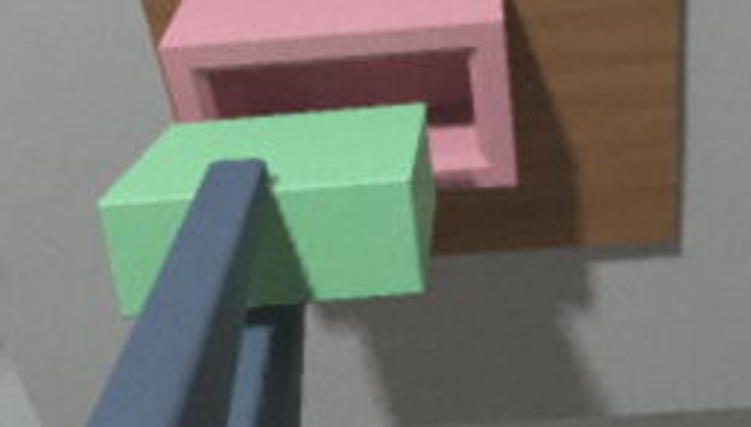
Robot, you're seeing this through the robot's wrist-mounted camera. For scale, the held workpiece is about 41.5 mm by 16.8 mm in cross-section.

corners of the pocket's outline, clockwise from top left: x=203, y=78, x=467, y=57, x=478, y=158, x=229, y=176
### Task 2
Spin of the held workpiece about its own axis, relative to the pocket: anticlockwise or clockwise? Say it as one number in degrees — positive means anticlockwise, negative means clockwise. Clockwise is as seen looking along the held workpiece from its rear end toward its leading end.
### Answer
0
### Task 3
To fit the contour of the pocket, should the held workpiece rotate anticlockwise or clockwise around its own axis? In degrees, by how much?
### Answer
0 deg
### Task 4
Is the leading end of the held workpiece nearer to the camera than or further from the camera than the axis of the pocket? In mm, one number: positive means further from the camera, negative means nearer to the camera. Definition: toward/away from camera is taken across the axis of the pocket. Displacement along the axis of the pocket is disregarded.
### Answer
1.9
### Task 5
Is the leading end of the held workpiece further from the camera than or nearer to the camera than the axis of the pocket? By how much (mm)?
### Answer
further, 1.9 mm
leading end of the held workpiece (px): x=305, y=162
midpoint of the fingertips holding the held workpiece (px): x=262, y=221
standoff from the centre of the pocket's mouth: 12.5 mm
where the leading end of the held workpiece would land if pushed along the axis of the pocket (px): x=315, y=122
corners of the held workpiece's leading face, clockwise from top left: x=172, y=124, x=425, y=102, x=435, y=199, x=190, y=219
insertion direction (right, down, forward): [0.00, -0.56, 0.83]
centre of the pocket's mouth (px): x=344, y=119
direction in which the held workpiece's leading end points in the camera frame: [0.00, -0.32, 0.95]
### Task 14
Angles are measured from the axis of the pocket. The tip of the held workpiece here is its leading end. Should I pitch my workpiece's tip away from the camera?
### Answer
No.
